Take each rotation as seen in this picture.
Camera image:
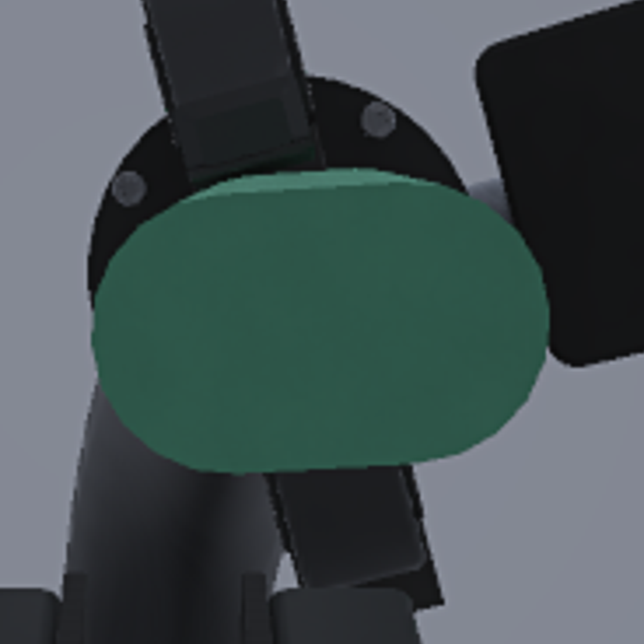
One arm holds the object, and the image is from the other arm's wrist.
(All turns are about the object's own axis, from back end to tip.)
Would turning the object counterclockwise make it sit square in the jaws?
Yes
